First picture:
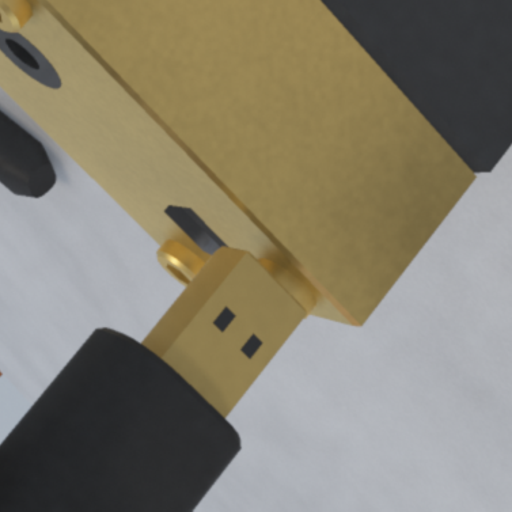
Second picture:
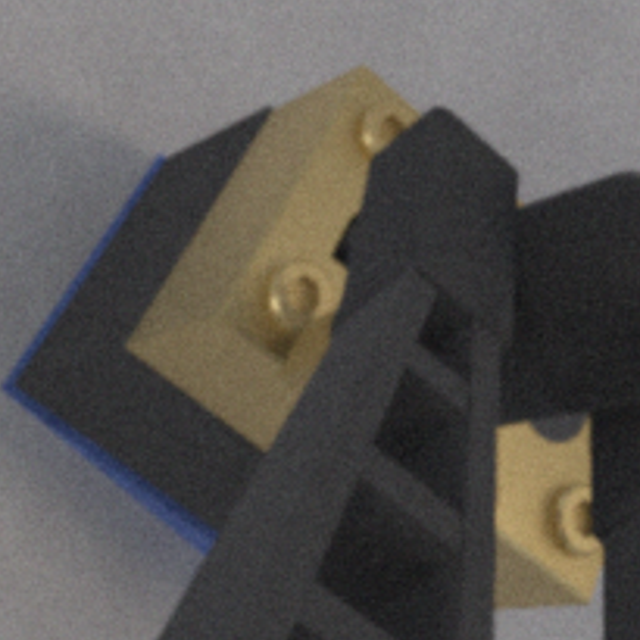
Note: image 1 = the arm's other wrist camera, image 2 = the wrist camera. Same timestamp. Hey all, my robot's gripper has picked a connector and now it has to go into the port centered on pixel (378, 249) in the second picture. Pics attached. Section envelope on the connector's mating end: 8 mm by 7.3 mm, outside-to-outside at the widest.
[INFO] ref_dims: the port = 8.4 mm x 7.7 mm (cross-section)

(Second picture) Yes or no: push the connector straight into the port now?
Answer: No. Shift the connector 8.8 mm toward the top of the picture and 10.6 mm away from the viewer. Then push it straight in.
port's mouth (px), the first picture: (200, 234)
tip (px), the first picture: (257, 275)
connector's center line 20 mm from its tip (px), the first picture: (111, 457)
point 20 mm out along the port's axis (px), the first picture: (69, 394)
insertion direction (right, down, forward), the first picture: [0.64, -0.73, 0.22]
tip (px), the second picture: (327, 367)
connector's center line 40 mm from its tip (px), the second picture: (631, 286)
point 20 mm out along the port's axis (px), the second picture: (506, 204)
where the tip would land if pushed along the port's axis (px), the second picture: (310, 371)
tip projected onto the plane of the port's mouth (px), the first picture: (277, 250)
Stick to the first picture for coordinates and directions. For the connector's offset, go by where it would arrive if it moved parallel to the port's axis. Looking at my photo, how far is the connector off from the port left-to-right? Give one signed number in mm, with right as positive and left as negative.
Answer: +6.3 mm
